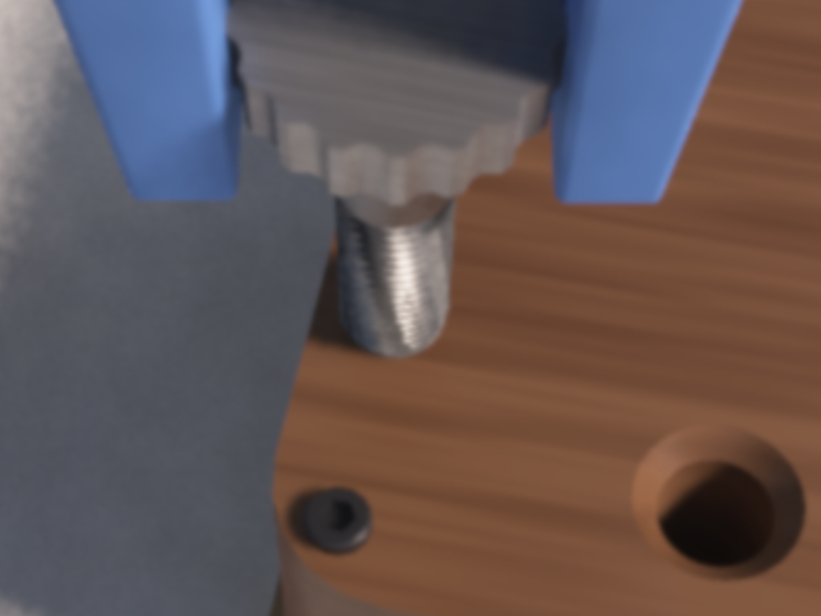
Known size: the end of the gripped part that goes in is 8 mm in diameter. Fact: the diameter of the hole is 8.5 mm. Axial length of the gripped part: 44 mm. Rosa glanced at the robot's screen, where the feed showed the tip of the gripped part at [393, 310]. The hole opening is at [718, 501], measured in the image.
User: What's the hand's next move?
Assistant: Swing the gripped part's top 9 deg farther from the camera, pivoting on its tip. Shift the gripped part 24.9 mm right and 11.5 mm closer to the camera. Then push it straight in.
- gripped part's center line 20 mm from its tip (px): [395, 190]
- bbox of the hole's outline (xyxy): [658, 448, 779, 556]
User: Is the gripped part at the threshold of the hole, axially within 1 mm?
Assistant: yes
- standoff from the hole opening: 0.7 mm
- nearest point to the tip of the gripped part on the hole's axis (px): [720, 496]
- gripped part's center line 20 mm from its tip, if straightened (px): [394, 150]
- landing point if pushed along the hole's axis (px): [393, 315]
